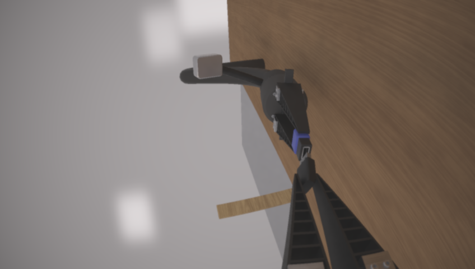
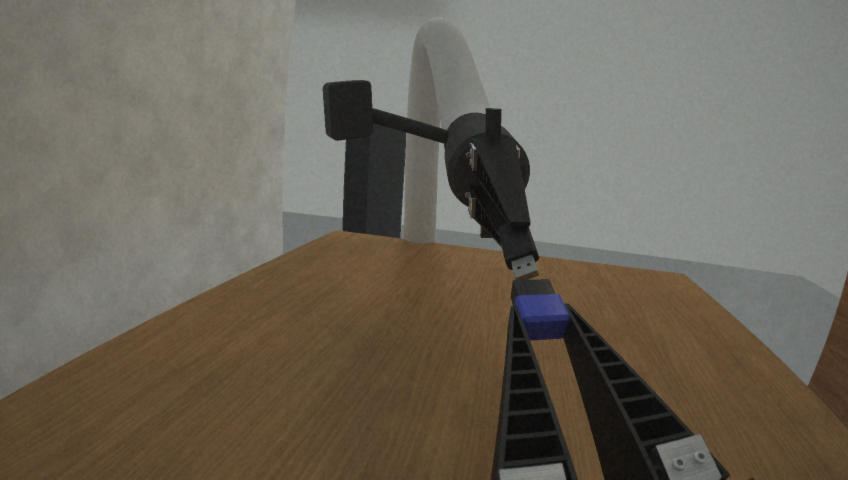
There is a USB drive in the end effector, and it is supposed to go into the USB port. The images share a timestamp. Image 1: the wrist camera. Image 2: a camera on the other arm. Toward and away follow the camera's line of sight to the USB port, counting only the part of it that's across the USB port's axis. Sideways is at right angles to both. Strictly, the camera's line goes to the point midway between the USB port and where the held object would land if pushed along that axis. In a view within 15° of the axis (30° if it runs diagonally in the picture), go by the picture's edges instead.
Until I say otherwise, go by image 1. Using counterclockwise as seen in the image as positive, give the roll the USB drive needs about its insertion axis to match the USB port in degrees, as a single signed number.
24

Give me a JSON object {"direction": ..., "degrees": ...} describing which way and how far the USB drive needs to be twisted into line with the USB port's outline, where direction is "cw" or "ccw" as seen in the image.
{"direction": "ccw", "degrees": 24}

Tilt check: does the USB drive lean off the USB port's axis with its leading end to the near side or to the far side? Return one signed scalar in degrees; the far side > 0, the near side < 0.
6

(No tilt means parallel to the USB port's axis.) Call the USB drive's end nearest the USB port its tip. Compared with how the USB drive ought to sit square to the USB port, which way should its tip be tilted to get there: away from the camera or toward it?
Toward it

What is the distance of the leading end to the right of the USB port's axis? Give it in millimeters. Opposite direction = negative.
-1.6

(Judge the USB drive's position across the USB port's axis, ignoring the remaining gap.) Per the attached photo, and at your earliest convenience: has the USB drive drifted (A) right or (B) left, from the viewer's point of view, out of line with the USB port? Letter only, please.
B

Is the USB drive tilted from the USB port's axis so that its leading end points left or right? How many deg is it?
10° right

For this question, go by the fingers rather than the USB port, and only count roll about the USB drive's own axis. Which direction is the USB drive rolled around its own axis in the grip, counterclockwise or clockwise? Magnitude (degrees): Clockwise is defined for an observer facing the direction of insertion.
24° clockwise
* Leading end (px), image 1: [305, 157]
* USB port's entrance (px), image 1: [305, 153]
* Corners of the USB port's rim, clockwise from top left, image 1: [303, 147], [309, 147], [306, 158], [301, 158]
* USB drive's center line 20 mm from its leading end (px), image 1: [306, 170]
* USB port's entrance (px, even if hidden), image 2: [529, 288]
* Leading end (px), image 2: [527, 276]
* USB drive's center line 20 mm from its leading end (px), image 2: [519, 250]
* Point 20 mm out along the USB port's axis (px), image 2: [521, 266]
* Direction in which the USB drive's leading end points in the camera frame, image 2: [0.01, 0.64, -0.77]
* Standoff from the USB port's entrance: 7.7 mm
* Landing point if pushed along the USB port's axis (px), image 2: [530, 285]
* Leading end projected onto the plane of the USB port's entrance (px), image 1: [303, 153]

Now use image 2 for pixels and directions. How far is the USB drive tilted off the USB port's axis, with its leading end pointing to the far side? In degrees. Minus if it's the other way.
11

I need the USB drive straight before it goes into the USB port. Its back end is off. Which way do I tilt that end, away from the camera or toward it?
Away from the camera.

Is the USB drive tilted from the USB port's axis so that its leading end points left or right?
Left

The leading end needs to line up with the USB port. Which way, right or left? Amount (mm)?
0.9 mm left

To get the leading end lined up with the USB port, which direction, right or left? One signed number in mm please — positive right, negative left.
-0.9
